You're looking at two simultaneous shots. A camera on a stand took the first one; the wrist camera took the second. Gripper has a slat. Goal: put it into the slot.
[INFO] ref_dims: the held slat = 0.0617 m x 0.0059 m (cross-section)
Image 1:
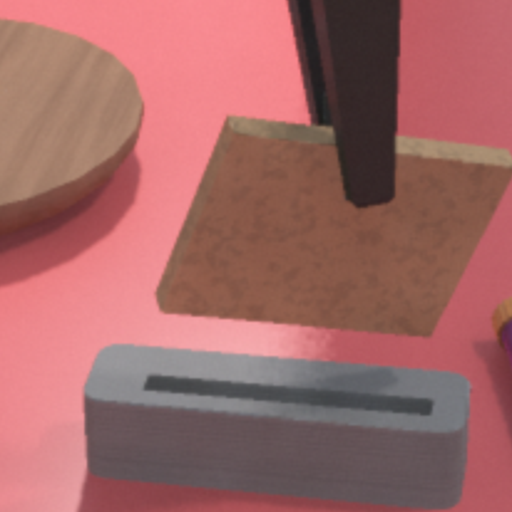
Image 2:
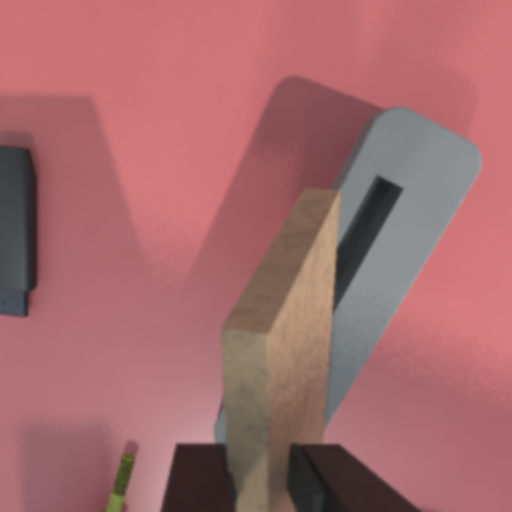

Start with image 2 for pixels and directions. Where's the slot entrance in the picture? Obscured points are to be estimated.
(315,317)
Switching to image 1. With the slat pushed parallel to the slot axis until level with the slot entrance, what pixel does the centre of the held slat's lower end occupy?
(294,395)
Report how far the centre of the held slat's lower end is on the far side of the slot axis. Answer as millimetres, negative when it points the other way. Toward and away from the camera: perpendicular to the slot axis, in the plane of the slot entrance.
0
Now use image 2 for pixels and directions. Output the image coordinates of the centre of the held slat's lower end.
(314,347)
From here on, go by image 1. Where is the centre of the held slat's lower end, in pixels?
(294,316)
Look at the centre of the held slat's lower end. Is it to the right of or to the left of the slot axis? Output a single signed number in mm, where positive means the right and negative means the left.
2
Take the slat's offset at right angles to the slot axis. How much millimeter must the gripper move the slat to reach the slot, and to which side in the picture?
2 mm to the left
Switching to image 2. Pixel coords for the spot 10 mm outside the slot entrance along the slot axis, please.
(316,328)
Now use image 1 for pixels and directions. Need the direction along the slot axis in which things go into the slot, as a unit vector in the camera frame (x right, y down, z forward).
[0.03, 0.85, 0.53]
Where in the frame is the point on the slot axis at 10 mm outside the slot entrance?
(287,355)
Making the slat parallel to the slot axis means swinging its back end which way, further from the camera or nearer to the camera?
Further
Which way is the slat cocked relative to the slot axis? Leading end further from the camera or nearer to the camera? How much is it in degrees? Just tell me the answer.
7 degrees further
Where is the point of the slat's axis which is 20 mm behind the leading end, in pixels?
(327,245)
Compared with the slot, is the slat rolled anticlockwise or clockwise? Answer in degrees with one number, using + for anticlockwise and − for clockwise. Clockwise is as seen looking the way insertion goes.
25
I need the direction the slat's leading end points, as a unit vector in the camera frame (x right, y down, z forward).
[-0.30, 0.73, 0.62]
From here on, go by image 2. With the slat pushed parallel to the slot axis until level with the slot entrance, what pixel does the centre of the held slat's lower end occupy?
(311,323)
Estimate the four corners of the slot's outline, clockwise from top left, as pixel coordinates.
(376,174), (404,188), (263,439), (239,427)
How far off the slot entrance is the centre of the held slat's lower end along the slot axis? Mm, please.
20 mm
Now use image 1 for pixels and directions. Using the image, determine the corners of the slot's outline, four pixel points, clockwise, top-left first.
(148,374), (434,399), (431,415), (142,390)
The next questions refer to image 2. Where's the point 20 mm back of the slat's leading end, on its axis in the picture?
(291,407)
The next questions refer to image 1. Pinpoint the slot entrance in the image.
(287,394)
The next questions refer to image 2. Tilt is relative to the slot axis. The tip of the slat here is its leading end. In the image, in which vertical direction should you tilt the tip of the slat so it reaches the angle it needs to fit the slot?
Down
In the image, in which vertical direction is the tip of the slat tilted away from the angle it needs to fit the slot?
Up
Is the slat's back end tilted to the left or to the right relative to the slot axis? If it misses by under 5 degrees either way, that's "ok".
Left
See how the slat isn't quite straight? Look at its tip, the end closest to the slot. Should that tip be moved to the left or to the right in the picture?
Left
